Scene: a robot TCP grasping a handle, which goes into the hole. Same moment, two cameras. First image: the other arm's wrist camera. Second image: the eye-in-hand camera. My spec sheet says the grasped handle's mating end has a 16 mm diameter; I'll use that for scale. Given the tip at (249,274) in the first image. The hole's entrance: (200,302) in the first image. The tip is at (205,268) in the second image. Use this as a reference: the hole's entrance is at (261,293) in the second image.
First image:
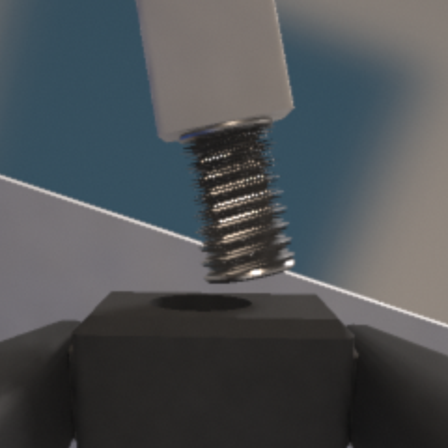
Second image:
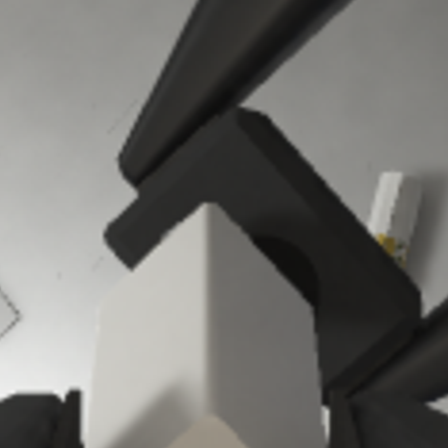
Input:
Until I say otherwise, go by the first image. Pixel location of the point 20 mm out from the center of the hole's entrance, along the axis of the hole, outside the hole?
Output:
(201,177)
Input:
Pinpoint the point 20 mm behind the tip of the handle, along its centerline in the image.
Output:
(228,151)
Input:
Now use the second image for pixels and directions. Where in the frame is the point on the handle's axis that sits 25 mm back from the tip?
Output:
(205,311)
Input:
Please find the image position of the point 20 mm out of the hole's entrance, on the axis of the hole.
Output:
(247,308)
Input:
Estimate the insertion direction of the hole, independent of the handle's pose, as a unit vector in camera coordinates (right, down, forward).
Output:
[0.18, -0.22, 0.96]
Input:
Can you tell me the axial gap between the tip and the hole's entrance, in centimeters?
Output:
0.44
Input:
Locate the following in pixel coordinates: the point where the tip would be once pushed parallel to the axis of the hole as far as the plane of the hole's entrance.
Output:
(209,265)
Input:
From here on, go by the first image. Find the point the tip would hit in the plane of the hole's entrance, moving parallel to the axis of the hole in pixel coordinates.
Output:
(249,299)
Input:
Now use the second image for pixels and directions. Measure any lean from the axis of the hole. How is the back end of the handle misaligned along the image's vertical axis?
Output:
Tilted down
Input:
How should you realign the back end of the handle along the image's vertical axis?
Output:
Tilt it up
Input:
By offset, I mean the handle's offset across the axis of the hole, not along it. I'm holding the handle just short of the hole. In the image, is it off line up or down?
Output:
up
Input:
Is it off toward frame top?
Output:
Yes
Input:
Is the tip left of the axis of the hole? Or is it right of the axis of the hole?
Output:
left
